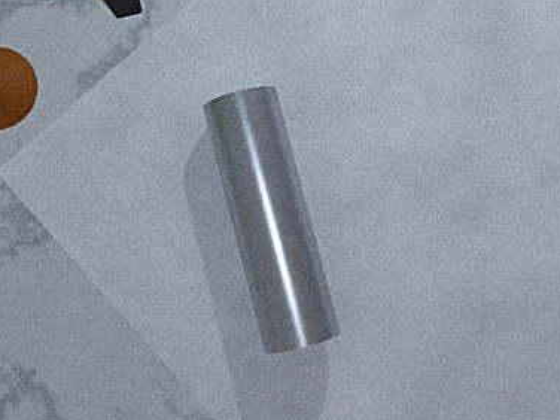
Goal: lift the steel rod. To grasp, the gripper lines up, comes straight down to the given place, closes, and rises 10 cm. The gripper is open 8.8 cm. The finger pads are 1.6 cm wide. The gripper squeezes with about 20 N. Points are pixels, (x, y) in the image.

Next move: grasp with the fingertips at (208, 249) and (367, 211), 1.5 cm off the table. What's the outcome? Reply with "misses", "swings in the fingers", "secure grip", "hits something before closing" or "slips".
secure grip
